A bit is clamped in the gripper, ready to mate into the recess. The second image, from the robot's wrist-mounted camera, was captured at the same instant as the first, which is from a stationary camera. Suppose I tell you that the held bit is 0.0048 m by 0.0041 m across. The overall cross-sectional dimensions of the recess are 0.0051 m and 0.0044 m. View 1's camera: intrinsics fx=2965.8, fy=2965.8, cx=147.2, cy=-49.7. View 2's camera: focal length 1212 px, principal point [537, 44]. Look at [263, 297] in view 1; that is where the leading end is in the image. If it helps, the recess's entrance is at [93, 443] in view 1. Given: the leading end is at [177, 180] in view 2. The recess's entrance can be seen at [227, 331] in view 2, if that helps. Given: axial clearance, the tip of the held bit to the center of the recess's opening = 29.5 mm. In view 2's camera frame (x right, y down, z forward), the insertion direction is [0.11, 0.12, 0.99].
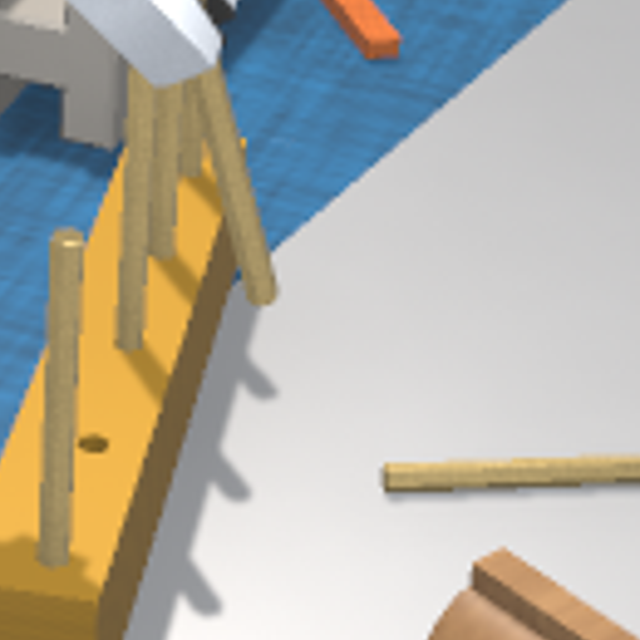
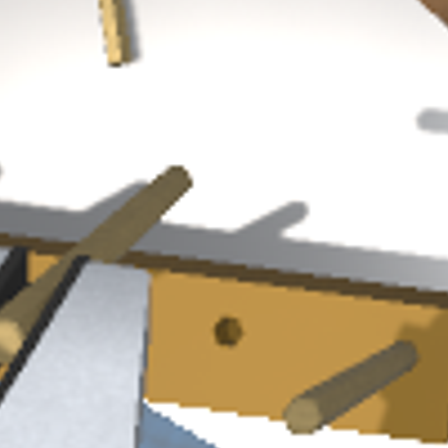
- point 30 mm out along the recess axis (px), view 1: [102, 271]
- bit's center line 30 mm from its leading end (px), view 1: [220, 131]
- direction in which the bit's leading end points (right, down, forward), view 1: [0.22, 0.83, 0.51]
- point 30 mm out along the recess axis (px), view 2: [146, 356]
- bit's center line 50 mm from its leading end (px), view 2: [35, 310]
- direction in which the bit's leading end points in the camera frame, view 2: [-0.02, -0.14, 0.99]
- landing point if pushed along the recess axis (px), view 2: [251, 182]
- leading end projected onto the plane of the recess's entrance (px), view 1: [250, 468]
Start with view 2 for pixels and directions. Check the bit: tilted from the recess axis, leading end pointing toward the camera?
no
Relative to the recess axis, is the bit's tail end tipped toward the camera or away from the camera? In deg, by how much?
toward, 5°
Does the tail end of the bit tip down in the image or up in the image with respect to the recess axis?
down
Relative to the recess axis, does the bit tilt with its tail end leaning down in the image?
yes
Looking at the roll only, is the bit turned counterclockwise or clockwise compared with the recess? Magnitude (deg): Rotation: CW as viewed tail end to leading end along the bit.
Can't tell exactly from this view: somewhere between 22° clockwise and 14° counterclockwise. I'd look again from closer, or from another side.
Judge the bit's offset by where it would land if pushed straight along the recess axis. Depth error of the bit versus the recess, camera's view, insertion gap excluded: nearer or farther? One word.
nearer
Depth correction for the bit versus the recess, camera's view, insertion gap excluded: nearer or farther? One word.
farther
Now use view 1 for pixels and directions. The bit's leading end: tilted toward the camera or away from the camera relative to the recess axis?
away
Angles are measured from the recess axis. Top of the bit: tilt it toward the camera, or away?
Away
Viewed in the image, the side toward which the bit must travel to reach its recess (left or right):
Left
